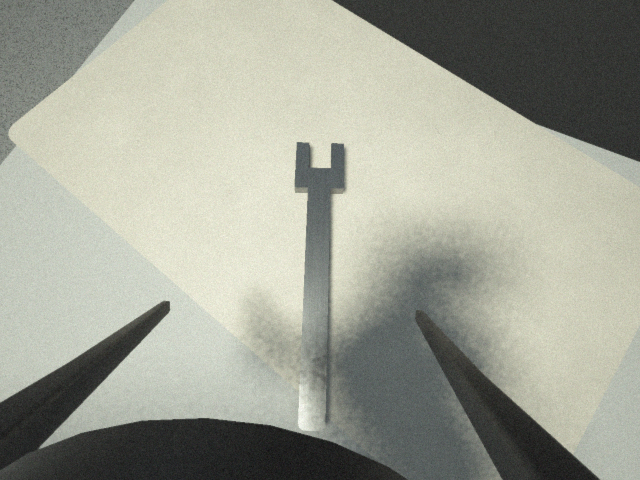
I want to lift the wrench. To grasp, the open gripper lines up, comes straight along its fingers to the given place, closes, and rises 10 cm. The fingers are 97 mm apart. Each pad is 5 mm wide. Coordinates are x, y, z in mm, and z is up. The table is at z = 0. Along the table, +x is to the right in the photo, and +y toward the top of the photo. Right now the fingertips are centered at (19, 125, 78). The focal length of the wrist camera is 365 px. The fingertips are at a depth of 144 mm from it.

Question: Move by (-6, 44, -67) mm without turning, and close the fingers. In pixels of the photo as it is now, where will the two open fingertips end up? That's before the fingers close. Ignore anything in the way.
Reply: (211, 246) and (371, 252)

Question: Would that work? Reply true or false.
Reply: false

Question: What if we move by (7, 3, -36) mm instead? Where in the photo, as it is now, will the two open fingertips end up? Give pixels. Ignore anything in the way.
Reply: (213, 309) and (410, 316)

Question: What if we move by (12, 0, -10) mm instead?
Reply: (207, 309) and (438, 318)

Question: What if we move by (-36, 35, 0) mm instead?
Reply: (94, 221) and (323, 229)
